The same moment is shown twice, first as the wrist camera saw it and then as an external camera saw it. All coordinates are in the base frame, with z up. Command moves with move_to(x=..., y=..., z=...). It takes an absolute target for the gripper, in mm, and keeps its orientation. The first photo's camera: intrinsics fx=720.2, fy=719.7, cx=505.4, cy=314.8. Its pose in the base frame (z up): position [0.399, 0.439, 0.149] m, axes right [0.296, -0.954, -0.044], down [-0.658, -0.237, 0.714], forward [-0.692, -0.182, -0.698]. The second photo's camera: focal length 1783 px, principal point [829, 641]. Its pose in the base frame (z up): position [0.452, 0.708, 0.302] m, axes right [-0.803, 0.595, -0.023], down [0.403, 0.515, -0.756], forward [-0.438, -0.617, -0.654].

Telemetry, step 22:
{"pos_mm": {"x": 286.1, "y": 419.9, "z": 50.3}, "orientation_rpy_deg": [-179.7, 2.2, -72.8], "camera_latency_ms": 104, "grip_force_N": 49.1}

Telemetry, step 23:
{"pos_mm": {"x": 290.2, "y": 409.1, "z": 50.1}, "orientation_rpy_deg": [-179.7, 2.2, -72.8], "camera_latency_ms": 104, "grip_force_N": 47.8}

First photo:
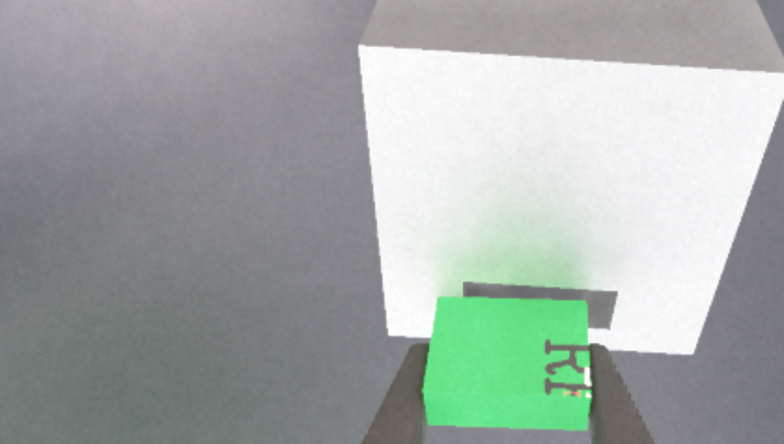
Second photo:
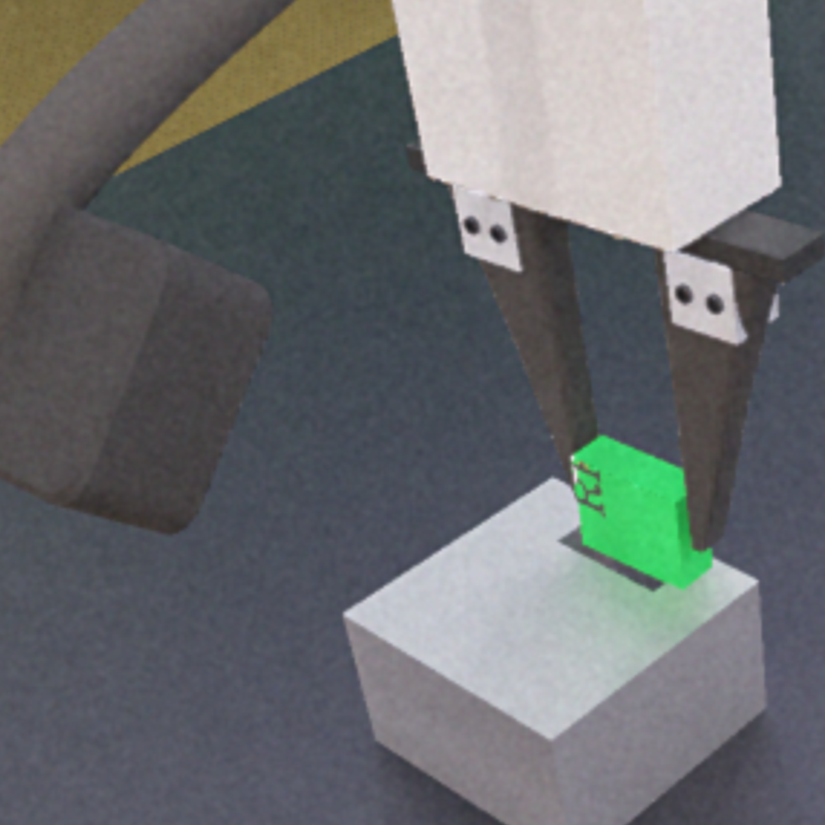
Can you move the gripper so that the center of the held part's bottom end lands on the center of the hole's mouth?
move_to(x=294.8, y=404.5, z=49.9)

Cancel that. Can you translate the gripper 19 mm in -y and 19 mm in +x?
move_to(x=309.2, y=390.1, z=50.1)

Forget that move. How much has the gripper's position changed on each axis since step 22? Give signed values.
{"x": 4.1, "y": -10.8, "z": -0.2}
